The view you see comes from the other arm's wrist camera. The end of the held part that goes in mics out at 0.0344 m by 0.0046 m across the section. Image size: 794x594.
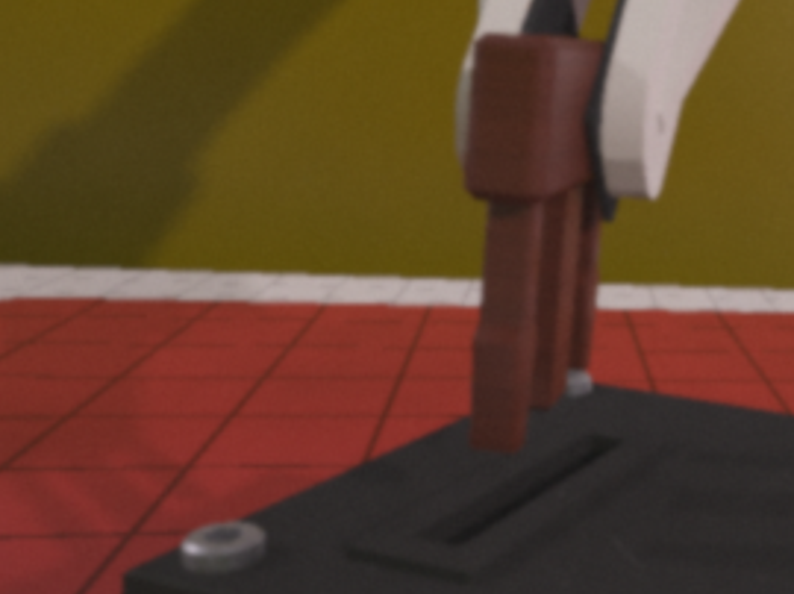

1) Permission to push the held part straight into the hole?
No. Turn the held part 15 degrees clockwise, as seen from its back end. Then slide it straight in.
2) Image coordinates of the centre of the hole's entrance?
[532, 482]
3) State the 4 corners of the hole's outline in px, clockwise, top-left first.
[410, 537], [588, 433], [626, 440], [459, 547]
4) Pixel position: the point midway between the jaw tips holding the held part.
[553, 171]
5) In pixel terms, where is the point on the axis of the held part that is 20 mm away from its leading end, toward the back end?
[551, 218]
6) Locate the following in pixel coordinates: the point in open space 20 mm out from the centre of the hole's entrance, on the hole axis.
[543, 300]
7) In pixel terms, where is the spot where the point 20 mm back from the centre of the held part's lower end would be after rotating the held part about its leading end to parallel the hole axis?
[547, 217]
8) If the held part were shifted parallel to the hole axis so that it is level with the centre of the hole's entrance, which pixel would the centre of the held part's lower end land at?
[532, 482]
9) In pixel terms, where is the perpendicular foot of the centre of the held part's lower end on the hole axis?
[537, 401]
